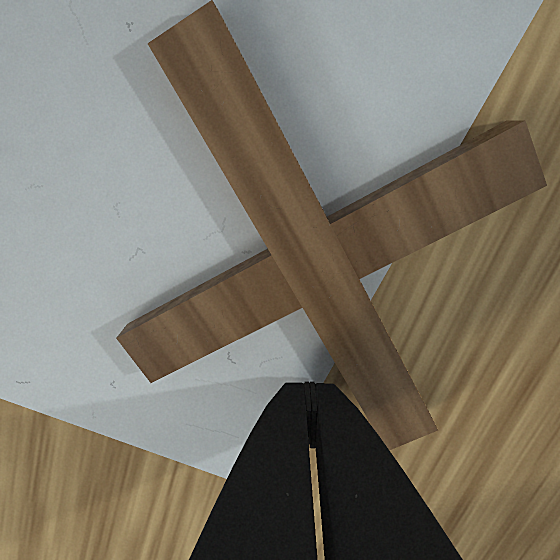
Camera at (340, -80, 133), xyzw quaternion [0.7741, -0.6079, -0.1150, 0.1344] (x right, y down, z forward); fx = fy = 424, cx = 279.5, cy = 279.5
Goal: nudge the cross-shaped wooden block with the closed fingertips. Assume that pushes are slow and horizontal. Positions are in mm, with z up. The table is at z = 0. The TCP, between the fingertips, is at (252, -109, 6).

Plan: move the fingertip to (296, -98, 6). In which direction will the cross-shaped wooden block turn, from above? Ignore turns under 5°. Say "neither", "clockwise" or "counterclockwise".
neither
